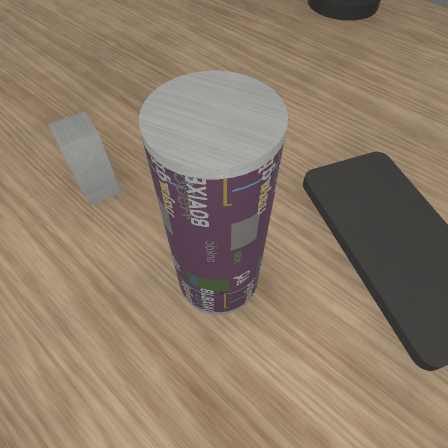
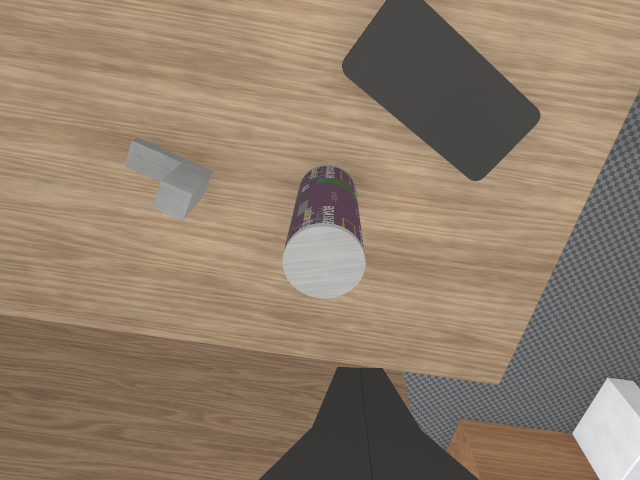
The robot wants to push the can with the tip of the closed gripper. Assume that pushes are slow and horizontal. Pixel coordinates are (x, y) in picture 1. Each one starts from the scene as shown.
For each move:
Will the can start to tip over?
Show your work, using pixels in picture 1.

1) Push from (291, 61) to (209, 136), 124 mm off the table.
Center of mass: (216, 220)
The push is 124 mm up, and the edge of the base is 26 mm past the center of mass.
Tipping takes table friction over about 0.2, and most tables have more.
Answer: Yes.

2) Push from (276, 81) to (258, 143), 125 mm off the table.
Center of mass: (216, 220)
The push is 125 mm up, and the edge of the base is 26 mm past the center of mass.
Tipping takes table friction over about 0.2, and most tables have more.
Answer: Yes.
